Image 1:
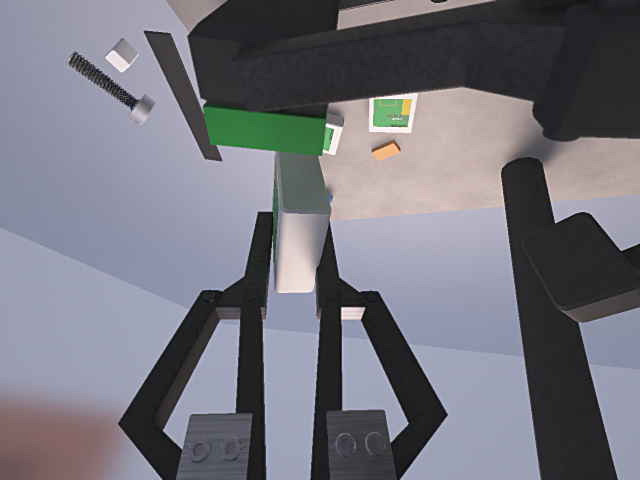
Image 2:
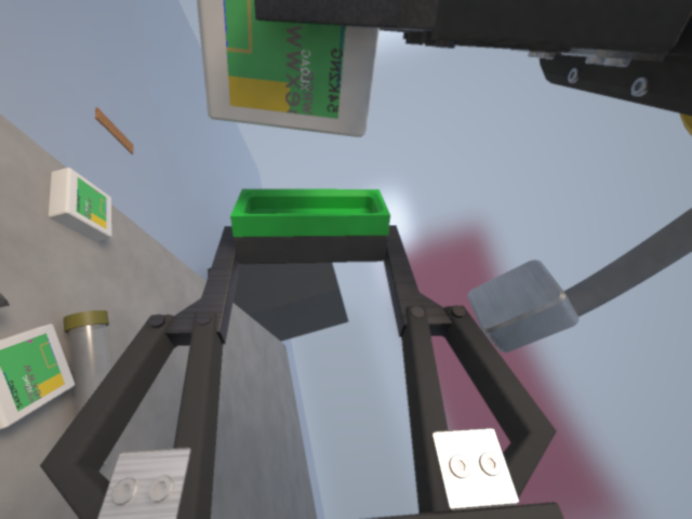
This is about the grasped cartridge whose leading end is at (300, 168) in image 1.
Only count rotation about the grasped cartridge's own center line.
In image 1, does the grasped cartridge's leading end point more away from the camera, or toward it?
toward
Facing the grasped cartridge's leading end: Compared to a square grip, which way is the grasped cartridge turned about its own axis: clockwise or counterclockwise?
counterclockwise
